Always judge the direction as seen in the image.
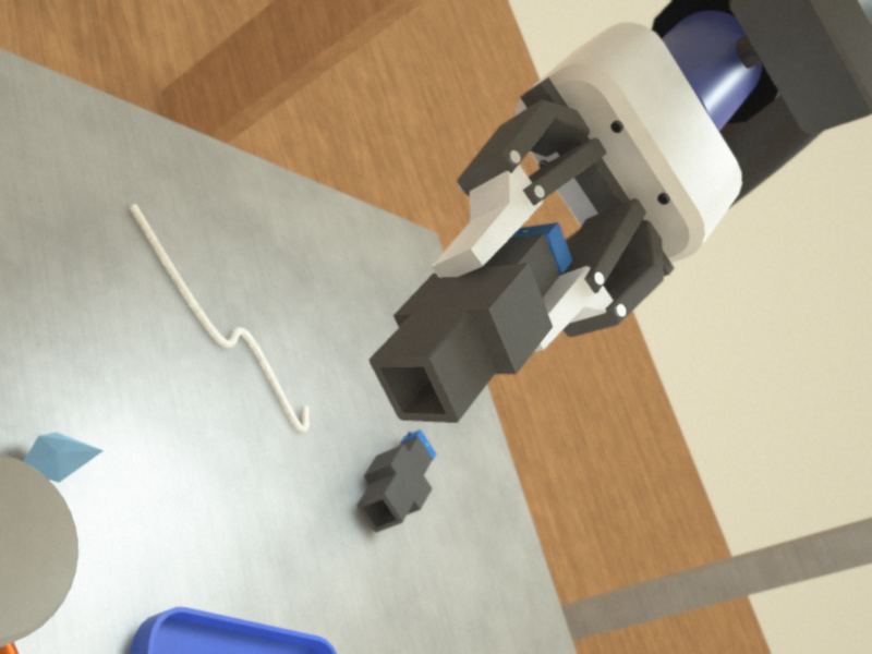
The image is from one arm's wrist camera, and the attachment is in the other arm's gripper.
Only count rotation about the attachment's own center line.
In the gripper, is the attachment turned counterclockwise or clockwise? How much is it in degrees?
clockwise, 16.2°
